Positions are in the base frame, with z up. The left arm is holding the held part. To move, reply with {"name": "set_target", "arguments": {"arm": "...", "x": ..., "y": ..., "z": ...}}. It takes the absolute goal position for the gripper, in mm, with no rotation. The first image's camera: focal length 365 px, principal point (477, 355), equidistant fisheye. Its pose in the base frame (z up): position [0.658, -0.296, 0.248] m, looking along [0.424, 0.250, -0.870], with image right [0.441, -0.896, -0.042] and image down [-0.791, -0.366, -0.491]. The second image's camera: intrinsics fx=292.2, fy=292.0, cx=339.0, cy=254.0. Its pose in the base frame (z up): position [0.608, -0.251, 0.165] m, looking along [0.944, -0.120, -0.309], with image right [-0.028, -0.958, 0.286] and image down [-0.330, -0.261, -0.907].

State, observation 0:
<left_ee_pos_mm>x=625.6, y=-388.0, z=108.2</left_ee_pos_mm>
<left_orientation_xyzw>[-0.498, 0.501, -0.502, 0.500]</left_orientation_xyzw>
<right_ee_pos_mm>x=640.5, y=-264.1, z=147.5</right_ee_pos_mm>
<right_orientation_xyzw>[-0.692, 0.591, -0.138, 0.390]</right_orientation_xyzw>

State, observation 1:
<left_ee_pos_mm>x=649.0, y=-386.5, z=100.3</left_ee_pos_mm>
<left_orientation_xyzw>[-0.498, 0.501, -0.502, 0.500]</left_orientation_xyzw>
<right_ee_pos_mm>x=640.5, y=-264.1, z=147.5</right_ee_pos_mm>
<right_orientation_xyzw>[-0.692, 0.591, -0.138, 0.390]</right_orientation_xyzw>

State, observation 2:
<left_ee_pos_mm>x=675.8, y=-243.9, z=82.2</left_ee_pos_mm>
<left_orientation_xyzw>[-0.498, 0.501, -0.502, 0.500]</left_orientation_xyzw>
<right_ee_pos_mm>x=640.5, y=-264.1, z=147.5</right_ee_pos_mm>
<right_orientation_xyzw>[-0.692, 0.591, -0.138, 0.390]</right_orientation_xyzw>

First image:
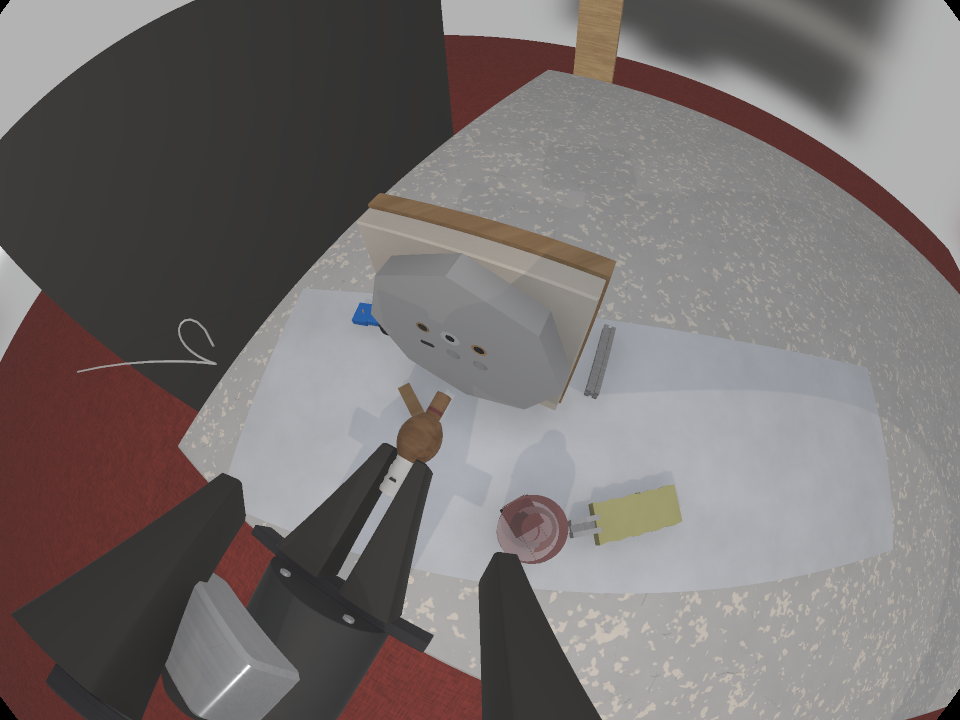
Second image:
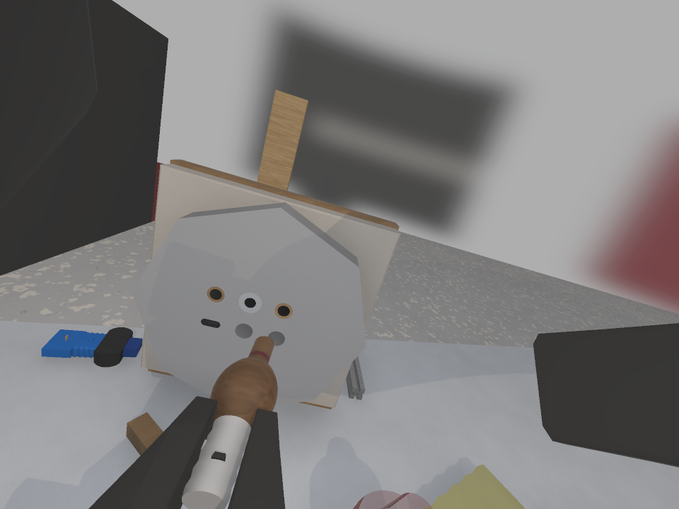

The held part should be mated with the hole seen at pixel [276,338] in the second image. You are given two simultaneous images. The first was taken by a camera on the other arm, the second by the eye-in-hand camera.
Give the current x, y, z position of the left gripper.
x=675.8, y=-243.9, z=82.2
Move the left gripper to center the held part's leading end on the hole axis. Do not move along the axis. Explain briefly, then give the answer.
Now at x=675.8, y=-243.9, z=82.2
Move by x=0.0, y=-3.4, z=-19.1
x: 675.8 + 0.0 = 675.8
y: -243.9 - 3.4 = -247.3
z: 82.2 - 19.1 = 63.1
Answer: {"name": "set_target", "arguments": {"arm": "left", "x": 675.8, "y": -247.3, "z": 63.1}}
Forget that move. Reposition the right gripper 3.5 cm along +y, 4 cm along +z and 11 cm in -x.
{"name": "set_target", "arguments": {"arm": "right", "x": 530.5, "y": -229.1, "z": 187.5}}
